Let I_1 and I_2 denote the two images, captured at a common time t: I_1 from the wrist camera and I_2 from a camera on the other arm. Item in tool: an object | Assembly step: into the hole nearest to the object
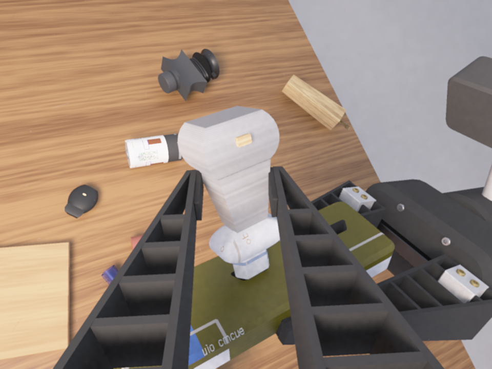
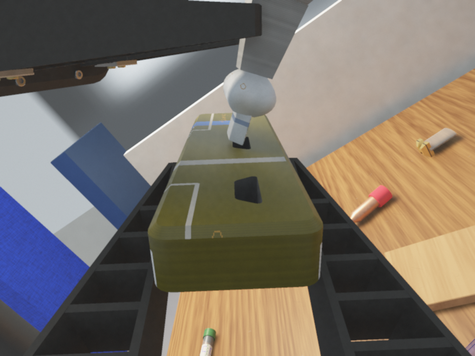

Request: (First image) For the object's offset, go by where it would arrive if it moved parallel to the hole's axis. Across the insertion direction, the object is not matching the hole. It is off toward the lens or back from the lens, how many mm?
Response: Toward the lens, 2 mm.

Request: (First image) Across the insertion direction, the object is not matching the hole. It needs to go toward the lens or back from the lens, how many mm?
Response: Back from the lens, 2 mm.

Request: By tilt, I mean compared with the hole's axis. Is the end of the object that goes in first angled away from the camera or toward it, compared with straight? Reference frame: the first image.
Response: toward

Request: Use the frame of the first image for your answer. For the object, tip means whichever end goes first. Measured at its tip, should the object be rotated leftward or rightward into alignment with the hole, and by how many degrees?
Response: Leftward, 9.8°

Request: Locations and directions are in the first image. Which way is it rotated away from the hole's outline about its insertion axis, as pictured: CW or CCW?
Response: CCW

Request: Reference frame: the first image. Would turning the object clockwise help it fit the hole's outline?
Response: Yes.

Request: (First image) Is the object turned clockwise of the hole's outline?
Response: No.

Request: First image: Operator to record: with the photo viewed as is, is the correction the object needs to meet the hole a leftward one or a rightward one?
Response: Leftward

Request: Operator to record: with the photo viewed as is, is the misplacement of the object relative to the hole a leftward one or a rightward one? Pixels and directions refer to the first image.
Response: Rightward
